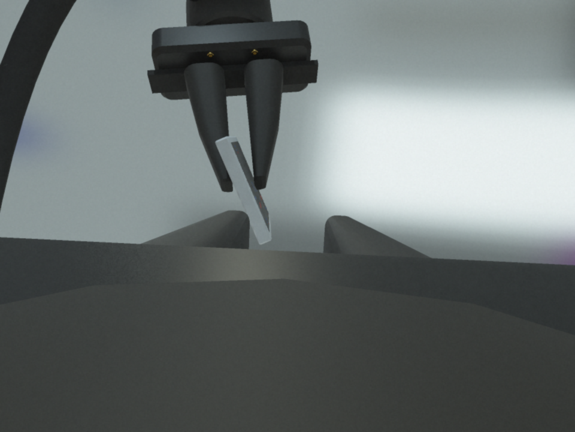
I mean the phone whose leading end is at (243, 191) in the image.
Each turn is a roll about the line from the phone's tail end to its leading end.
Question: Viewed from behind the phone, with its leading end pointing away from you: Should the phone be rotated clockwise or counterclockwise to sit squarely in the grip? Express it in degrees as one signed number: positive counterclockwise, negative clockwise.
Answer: 19

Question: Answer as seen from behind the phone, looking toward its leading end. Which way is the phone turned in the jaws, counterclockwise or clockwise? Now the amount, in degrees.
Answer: Clockwise, 19 degrees
